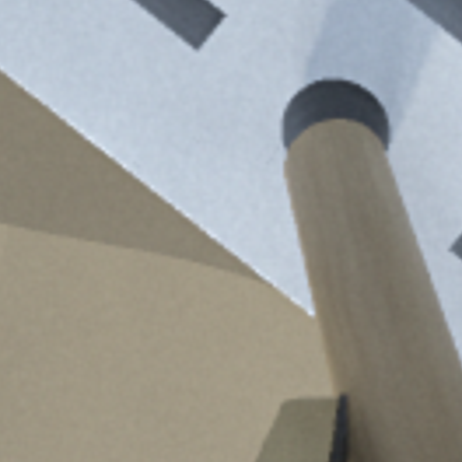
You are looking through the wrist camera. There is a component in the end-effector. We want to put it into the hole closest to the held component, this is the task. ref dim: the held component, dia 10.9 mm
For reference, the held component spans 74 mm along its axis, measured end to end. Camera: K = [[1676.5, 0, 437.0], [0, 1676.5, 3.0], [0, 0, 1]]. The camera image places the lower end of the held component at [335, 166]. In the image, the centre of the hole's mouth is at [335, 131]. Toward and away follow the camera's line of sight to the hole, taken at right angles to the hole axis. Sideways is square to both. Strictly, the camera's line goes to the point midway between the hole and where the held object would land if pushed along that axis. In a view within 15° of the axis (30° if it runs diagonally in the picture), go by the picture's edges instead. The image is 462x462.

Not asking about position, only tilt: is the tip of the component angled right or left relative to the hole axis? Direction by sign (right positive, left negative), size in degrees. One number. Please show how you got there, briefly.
Tip at [335, 166]
30 mm back along its center line: [379, 316]
If it were straight, that would be at [280, 273]
The difference has a component of 108.3 px right
At about 11.44 px/mm, that's 108.3 / 11.44 = 9.5 mm
Its back end leans asin(9.5 / 30) = 18° that way, so its tip points left
Answer: -18
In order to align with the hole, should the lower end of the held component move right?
No
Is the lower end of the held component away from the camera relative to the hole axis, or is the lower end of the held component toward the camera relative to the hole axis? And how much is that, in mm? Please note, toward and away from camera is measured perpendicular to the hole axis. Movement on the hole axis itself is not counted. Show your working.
Tip at [335, 166], hole at [335, 131]
Gap along the axis ≈ 3.4 mm
Pushed straight in, it lands at [340, 156]
Its miss has a component of 19.6 px away from the camera
Scale that way ≈ 8.93 px/mm
Offset = 19.6 / 8.93 = 2.2 mm
Answer: 2.2 mm away
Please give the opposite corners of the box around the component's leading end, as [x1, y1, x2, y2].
[284, 119, 386, 213]
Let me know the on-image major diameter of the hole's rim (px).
110
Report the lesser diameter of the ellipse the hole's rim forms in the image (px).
104
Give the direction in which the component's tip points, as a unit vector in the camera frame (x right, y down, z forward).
[-0.18, -0.35, 0.92]
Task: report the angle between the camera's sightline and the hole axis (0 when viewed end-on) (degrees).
19
